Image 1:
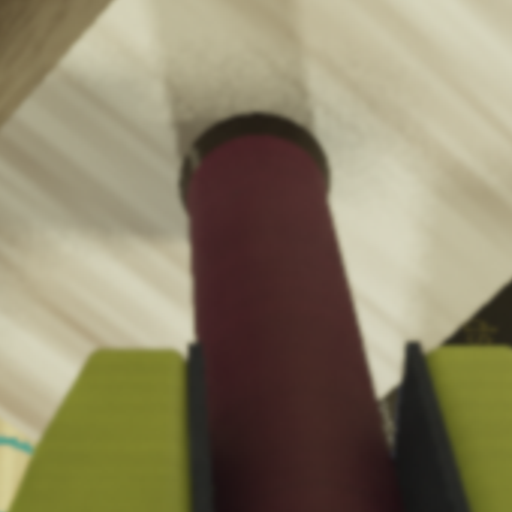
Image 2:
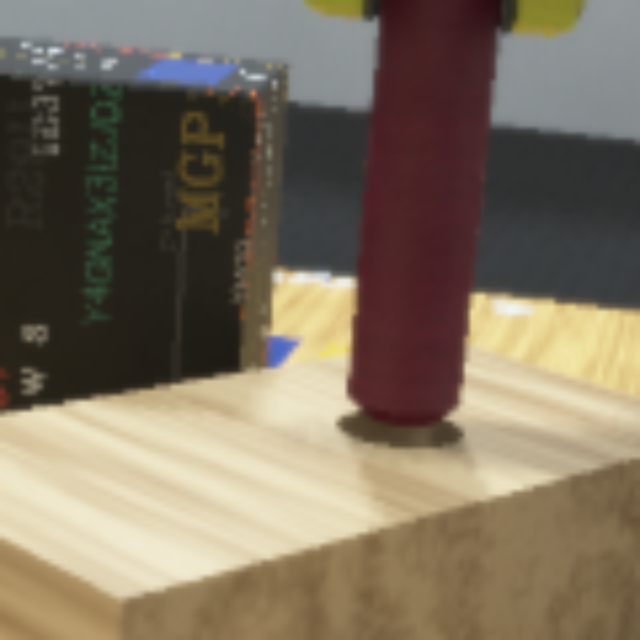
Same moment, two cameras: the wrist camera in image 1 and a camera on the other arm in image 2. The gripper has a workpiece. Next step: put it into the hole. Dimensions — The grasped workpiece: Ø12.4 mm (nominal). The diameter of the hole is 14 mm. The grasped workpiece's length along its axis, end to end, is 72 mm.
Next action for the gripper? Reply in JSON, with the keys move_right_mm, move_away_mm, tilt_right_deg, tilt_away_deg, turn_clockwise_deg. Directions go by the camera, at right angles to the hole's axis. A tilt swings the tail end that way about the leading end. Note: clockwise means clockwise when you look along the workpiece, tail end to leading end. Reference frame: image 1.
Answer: {"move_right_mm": 0.1, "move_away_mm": 0.0, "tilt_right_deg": 0, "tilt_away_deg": 0, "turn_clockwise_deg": 0}
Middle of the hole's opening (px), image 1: (255, 183)
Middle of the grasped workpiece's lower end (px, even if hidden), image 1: (255, 190)
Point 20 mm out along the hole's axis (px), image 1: (272, 291)
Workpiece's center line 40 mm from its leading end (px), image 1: (293, 449)
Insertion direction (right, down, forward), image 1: [0.00, -0.47, 0.88]
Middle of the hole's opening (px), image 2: (399, 428)
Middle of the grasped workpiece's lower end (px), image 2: (401, 415)
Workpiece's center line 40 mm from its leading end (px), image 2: (437, 41)
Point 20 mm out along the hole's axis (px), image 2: (416, 247)
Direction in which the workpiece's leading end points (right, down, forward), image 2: [-0.09, 0.96, 0.26]
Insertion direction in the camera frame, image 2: [-0.08, 0.96, 0.26]
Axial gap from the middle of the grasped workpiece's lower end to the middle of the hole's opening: 1.5 mm
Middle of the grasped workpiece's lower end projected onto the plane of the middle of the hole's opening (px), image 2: (400, 428)
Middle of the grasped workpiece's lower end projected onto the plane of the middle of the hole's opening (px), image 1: (254, 183)

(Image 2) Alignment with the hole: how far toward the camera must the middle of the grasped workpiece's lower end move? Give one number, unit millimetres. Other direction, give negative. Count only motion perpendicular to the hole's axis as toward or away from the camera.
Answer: 0.0
